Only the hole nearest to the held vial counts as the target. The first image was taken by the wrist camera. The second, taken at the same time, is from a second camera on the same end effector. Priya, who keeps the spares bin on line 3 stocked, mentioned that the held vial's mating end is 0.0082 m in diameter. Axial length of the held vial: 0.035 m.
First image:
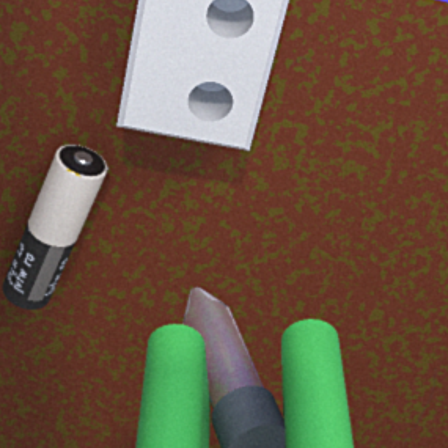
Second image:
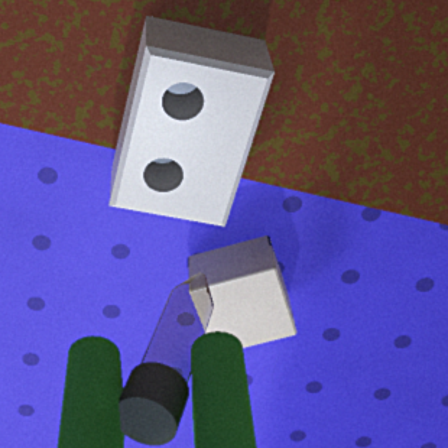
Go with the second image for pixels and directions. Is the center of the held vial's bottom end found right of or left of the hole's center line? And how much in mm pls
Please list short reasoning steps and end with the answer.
Tip at [200, 277], hole at [182, 101]
Gap along the axis ≈ 69.9 mm
Pushed straight in, it lands at [186, 104]
Its miss has a component of 3.1 px right
Scale that way ≈ 3.92 px/mm
Offset = 3.1 / 3.92 = 0.8 mm
So: 0.8 mm right
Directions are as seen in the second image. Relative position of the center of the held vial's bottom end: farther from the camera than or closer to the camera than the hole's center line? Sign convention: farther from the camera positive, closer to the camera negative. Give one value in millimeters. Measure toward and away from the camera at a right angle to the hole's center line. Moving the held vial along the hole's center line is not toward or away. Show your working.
The second image: tip at [200, 277], hole at [182, 101]
The first image: tip at [195, 291], hole at [210, 101]
Let g be the gap along the axis, d the offset away from the second image's camera, and s the offset to the right in the second image
s ≈ 0.8 mm
In the second image it looks 32.3 mm out along the axis: 0.45 g + 0.89 d = 32.3
In the first image it looks 32.9 mm out along the axis: 0.48 g - 0.87 d + 0.13 s = 32.9
Solving: g = 70.0 mm, d = 0.9 mm
So: 0.9
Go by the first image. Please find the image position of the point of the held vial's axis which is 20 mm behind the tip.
[228, 373]
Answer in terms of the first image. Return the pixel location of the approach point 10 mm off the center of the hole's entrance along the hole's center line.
[209, 122]
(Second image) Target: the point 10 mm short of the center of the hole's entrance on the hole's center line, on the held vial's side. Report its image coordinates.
[184, 120]
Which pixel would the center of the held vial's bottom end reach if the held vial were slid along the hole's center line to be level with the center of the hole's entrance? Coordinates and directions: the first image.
[206, 98]
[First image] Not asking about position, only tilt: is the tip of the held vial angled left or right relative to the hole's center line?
Left
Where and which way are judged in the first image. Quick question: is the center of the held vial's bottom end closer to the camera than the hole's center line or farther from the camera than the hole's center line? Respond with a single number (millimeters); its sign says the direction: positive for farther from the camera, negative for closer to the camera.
-0.8
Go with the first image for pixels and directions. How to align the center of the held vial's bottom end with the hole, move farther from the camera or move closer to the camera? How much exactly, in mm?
0.8 mm farther
